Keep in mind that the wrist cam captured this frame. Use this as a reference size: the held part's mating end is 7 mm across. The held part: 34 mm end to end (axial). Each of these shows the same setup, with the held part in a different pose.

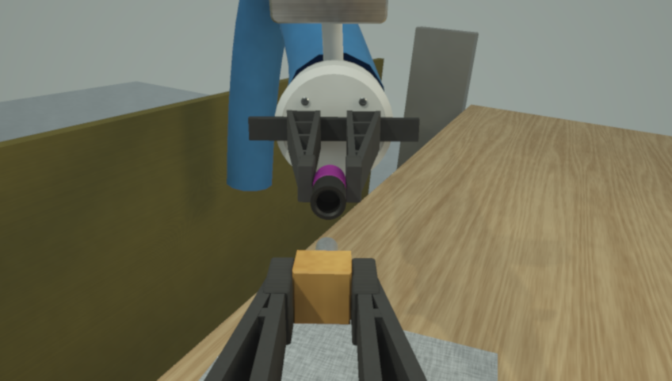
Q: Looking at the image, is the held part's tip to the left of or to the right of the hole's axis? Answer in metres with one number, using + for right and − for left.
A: 0.0006

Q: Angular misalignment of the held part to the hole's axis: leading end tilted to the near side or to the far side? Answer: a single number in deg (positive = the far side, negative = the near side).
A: 3

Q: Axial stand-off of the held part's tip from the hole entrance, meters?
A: 0.0257 m

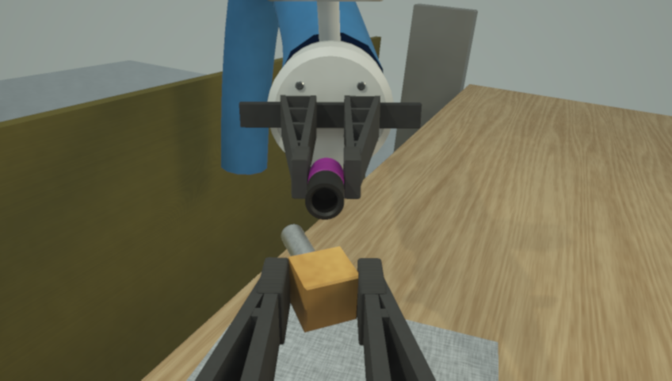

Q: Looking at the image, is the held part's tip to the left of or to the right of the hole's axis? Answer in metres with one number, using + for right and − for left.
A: -0.0090

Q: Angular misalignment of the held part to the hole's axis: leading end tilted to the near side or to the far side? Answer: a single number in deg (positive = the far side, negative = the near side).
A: -6

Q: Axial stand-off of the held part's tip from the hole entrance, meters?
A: 0.0131 m

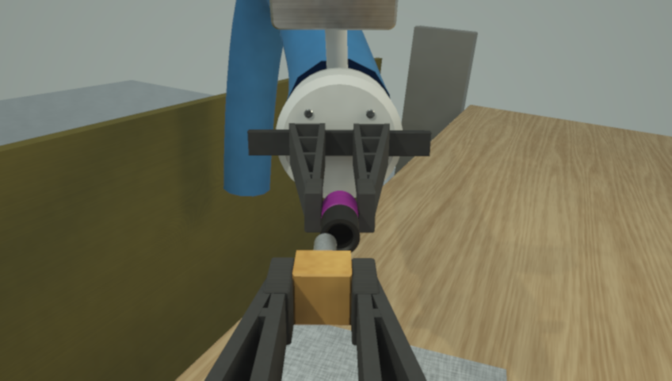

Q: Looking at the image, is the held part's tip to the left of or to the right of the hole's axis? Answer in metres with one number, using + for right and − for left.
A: -0.0045

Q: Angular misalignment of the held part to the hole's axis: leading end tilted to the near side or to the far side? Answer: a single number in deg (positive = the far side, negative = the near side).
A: 0

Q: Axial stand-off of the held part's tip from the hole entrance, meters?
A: 0.0039 m

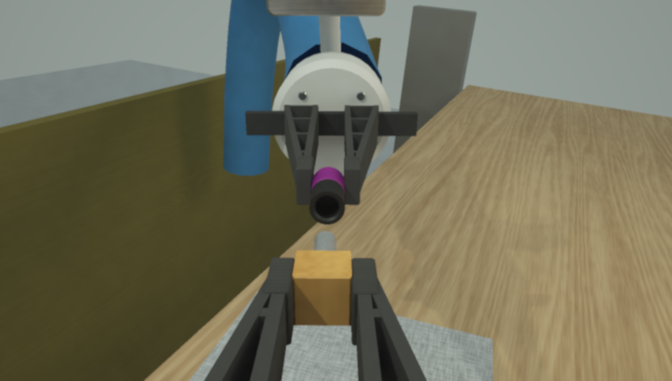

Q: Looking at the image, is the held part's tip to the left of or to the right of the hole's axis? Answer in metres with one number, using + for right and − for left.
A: 0.0000

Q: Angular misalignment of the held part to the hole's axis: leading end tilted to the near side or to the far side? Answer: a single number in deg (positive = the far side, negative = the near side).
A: 0

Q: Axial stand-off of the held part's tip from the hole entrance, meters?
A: 0.0256 m
